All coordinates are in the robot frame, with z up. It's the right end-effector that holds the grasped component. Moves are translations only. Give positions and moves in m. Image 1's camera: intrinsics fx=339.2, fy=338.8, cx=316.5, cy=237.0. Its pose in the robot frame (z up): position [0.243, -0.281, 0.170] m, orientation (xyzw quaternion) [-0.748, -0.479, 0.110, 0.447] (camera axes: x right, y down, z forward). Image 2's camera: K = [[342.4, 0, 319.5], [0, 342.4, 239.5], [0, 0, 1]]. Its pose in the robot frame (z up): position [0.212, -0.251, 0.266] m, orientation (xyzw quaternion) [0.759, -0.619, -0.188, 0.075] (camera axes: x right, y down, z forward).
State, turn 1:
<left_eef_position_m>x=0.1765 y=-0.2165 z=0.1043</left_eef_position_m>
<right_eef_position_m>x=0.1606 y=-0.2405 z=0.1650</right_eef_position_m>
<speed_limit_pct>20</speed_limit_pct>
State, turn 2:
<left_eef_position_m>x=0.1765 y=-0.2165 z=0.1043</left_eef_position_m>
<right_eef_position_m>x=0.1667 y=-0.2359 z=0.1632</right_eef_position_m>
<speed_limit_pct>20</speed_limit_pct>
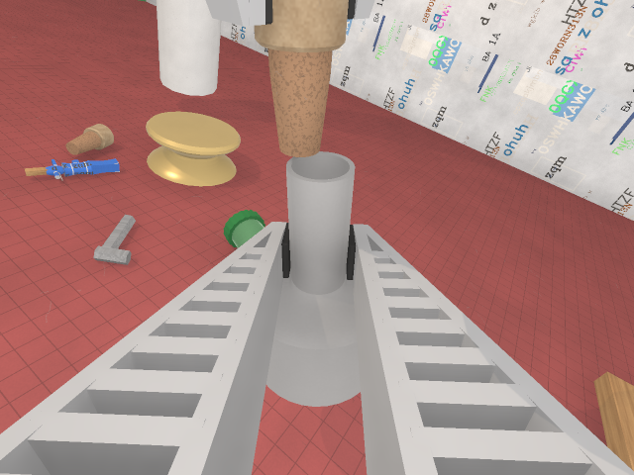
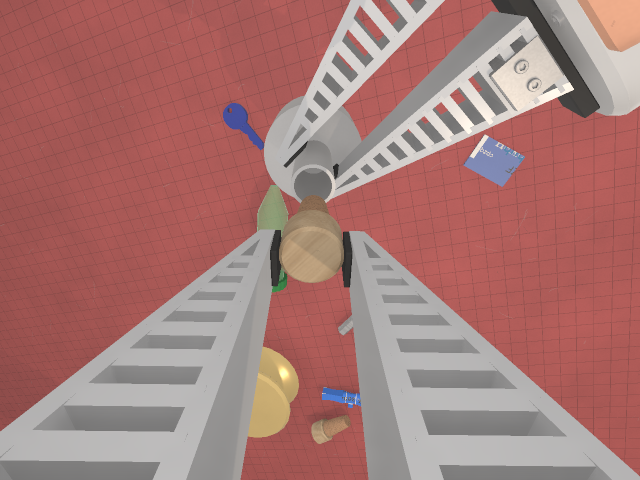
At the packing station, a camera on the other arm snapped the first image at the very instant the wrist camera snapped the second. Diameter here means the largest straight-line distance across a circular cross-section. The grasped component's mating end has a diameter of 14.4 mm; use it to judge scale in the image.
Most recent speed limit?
20%

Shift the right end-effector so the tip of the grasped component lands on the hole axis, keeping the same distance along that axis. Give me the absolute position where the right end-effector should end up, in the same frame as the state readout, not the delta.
x=0.1749 y=-0.2347 z=0.1645
